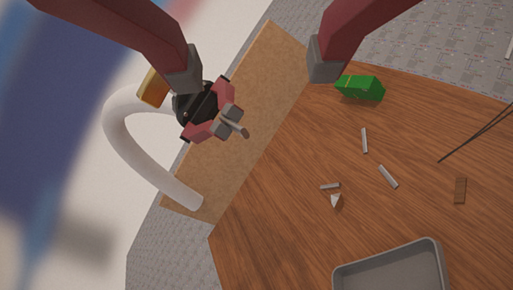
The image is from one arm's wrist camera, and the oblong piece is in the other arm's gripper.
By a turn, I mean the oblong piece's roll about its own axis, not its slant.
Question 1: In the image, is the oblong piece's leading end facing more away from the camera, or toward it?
toward

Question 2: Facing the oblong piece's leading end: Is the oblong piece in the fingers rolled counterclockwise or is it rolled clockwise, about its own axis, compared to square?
clockwise

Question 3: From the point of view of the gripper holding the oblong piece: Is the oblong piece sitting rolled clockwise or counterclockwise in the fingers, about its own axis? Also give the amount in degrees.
counterclockwise, 20.8°

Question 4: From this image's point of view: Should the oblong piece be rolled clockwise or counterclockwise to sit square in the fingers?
counterclockwise

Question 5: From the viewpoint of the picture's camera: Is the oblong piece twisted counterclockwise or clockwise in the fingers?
clockwise
